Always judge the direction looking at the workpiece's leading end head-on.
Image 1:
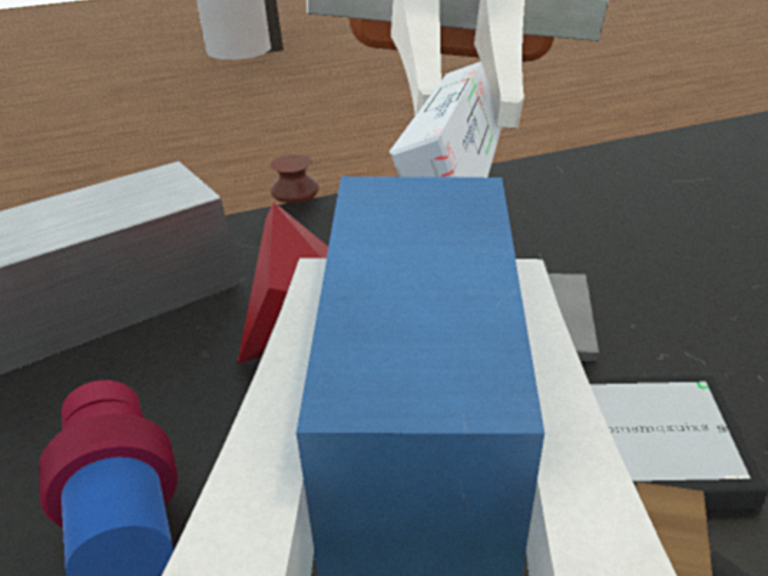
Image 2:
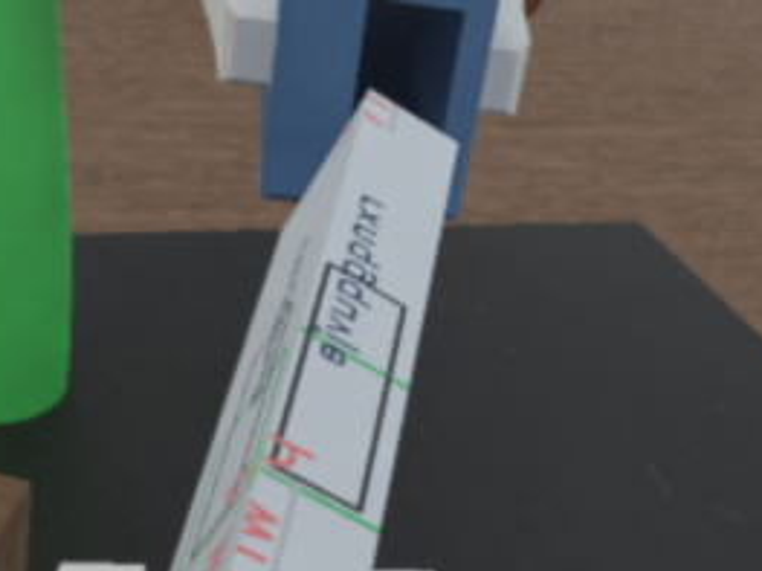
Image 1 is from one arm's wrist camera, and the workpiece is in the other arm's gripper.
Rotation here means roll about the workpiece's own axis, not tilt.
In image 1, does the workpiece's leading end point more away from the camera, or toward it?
toward
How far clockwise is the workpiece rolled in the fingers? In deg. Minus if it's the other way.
-26
